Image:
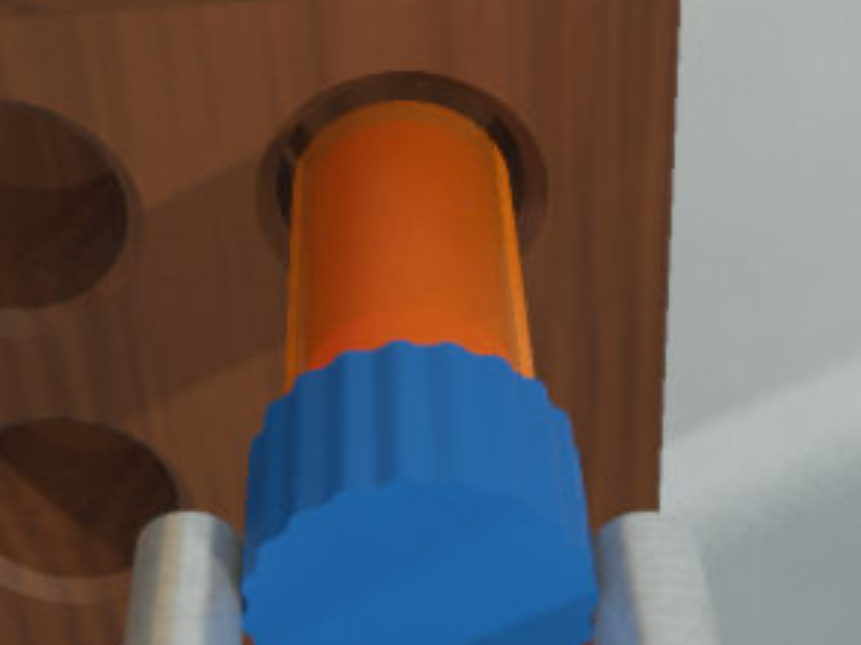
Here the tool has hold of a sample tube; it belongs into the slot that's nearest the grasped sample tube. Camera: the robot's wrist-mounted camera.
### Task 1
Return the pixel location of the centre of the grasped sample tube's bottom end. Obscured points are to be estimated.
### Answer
[400, 187]
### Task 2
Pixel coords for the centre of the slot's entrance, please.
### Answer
[401, 198]
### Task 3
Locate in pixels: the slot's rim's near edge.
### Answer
[396, 90]
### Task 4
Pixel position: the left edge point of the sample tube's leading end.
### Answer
[304, 191]
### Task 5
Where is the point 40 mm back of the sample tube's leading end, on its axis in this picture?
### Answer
[415, 537]
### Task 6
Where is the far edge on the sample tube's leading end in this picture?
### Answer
[404, 265]
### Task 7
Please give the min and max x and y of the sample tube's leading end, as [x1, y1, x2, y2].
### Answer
[304, 104, 497, 265]
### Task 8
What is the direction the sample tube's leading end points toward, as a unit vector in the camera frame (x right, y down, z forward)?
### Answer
[0.00, -0.61, 0.79]
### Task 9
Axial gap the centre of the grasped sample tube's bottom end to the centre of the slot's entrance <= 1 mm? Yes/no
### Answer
Yes
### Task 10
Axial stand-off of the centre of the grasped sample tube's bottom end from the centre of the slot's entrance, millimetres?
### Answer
0.2 mm
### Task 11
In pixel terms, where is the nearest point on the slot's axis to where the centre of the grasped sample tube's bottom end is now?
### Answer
[401, 200]
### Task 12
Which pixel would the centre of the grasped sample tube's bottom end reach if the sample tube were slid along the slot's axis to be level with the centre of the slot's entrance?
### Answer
[400, 186]
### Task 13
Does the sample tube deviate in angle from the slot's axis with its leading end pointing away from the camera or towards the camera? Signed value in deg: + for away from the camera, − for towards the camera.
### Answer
0
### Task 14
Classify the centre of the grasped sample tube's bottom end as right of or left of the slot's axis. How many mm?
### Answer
0.0 mm
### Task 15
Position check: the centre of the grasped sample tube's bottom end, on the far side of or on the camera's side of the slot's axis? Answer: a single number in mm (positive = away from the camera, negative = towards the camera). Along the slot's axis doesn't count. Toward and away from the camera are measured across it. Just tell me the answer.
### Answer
-1.2
